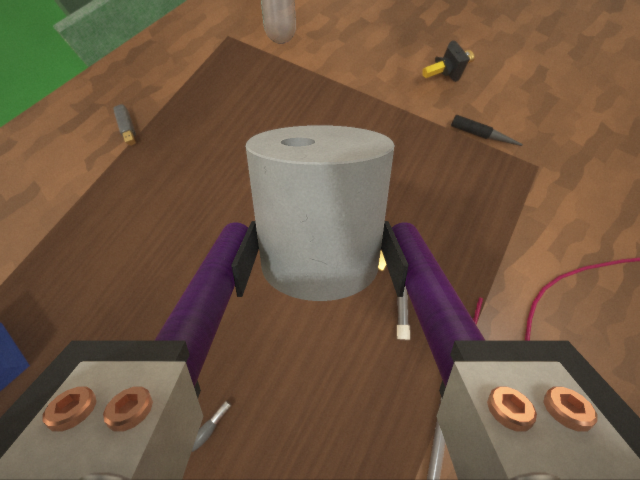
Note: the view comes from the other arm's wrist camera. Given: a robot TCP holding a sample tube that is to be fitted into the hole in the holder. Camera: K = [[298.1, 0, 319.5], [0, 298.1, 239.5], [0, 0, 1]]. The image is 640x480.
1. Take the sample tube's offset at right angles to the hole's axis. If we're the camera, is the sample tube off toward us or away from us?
away from us
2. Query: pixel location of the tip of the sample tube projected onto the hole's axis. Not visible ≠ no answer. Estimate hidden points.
(294, 43)
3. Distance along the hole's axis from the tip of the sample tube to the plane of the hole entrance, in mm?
23.7 mm
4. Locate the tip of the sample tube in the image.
(281, 43)
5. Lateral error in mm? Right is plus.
-3.2 mm
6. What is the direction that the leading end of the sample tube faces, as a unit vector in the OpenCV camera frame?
[0.04, 0.89, 0.45]
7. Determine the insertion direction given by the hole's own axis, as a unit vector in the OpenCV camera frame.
[0.00, 0.85, 0.53]
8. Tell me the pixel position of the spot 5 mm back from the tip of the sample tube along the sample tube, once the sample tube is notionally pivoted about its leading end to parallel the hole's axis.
(280, 18)
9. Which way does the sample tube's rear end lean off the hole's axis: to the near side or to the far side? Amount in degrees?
5° to the far side
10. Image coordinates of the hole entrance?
(298, 141)
